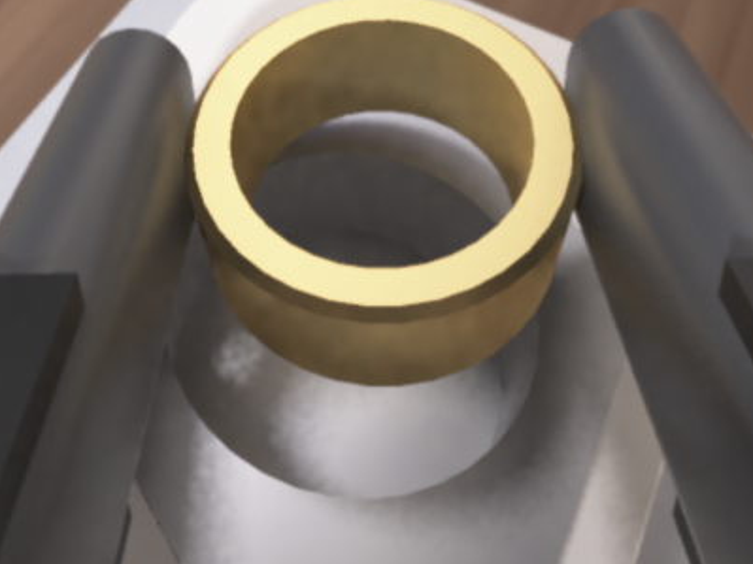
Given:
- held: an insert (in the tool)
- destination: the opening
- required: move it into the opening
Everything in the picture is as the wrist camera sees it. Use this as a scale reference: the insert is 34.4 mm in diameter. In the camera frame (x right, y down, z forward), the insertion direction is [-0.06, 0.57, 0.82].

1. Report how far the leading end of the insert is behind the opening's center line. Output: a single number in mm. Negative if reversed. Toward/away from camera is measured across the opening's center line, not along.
8.2

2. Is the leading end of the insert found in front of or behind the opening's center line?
Behind

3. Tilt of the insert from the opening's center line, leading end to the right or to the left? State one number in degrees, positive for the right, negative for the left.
7

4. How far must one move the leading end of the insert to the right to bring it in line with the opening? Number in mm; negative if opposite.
-0.5

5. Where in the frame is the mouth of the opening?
(352, 306)

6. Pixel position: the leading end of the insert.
(380, 218)

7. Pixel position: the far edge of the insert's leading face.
(412, 83)

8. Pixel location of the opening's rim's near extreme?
(307, 490)

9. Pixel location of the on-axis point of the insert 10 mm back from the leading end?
(380, 162)

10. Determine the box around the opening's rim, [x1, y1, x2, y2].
[165, 154, 538, 497]

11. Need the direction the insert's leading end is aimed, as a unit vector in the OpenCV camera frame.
[0.07, 0.56, 0.82]

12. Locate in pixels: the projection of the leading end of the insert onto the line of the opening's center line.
(357, 288)

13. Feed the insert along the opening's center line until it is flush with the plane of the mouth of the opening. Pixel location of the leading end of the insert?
(375, 237)
